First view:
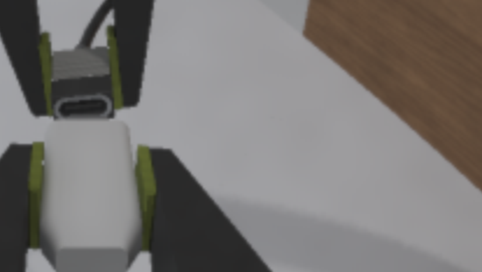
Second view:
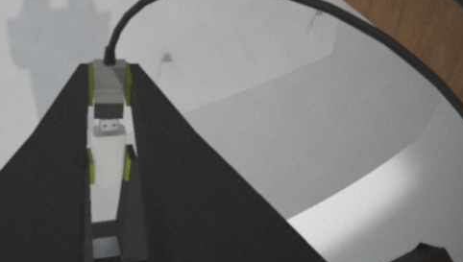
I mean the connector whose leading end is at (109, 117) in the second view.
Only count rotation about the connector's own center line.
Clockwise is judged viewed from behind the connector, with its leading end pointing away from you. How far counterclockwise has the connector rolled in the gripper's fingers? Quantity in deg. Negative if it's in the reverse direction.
2
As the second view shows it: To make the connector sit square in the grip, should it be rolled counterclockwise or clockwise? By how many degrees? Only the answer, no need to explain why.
2 degrees counterclockwise
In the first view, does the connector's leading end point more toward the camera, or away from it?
Away
